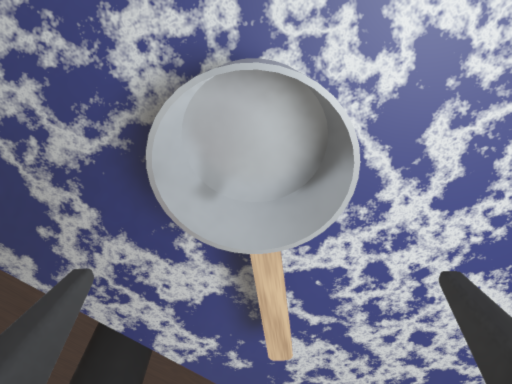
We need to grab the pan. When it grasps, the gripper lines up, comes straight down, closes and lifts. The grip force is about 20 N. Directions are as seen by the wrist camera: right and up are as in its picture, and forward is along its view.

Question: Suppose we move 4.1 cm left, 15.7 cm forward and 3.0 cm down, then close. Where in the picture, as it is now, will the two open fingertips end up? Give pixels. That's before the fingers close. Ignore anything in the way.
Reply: (134, 265) and (277, 266)

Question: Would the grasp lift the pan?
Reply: No.
